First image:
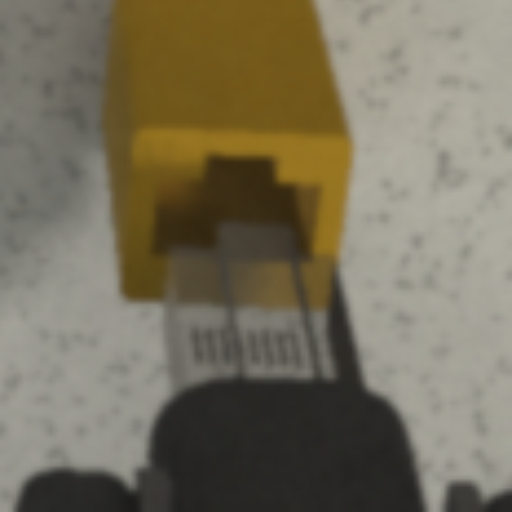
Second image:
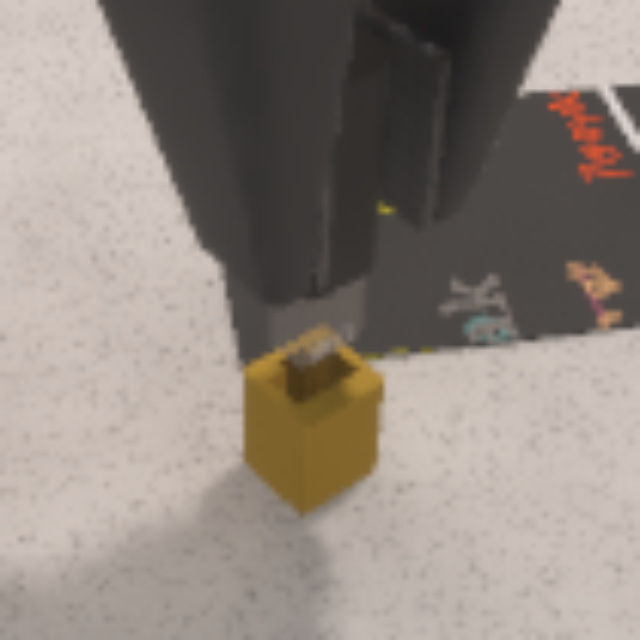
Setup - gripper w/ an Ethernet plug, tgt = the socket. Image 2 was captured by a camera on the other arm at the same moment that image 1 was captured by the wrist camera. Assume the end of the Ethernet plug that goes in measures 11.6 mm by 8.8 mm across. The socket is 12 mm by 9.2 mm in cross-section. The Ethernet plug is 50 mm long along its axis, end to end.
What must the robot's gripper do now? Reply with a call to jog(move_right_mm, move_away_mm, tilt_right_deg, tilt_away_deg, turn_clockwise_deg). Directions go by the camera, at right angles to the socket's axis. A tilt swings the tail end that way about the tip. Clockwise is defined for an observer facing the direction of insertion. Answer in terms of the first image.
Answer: jog(0.0, -0.1, 0, 0, 0)
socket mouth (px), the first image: (235, 220)
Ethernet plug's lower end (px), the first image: (247, 286)
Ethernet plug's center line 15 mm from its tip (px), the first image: (276, 445)
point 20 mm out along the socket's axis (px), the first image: (272, 420)
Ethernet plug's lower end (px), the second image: (316, 341)
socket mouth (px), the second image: (314, 375)
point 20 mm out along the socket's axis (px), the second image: (318, 276)
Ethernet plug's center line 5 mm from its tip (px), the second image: (317, 317)
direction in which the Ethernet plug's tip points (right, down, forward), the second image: [0.01, 0.79, 0.62]
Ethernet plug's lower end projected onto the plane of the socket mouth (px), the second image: (314, 375)
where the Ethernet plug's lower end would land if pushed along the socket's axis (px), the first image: (235, 221)
